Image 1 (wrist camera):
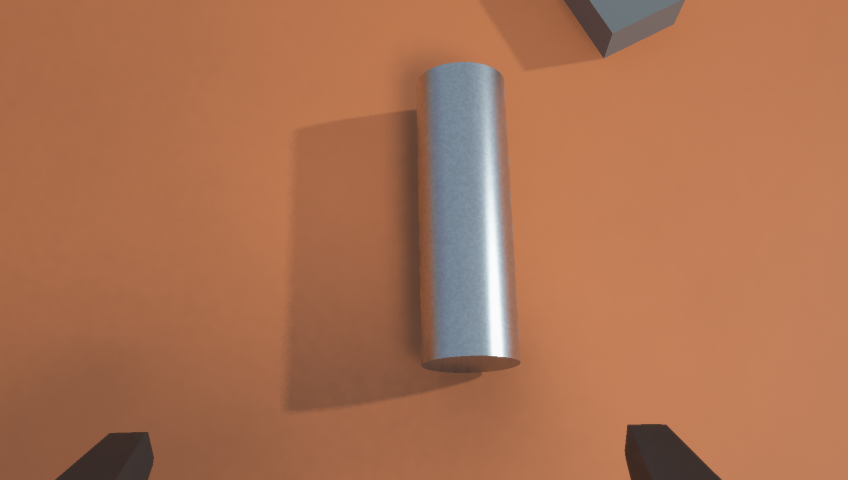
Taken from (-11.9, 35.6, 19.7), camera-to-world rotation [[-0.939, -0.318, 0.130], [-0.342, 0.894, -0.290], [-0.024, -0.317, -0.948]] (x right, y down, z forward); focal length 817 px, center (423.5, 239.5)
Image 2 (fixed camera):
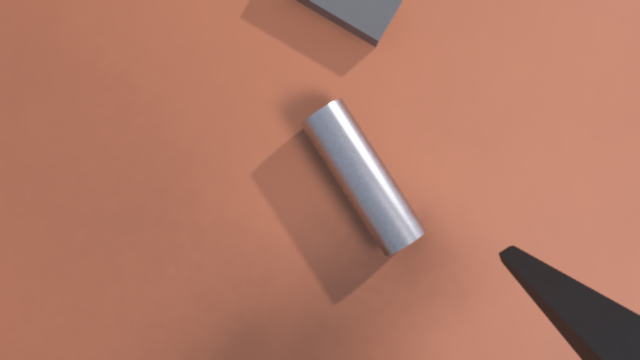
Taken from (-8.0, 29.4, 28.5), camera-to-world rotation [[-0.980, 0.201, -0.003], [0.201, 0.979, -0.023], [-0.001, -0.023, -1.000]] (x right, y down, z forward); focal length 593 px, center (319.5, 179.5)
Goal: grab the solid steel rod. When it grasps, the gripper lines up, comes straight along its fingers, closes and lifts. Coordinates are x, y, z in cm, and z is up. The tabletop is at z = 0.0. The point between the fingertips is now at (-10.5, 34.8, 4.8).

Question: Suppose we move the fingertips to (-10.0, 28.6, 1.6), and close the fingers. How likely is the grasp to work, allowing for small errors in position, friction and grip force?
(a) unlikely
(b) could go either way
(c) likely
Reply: b
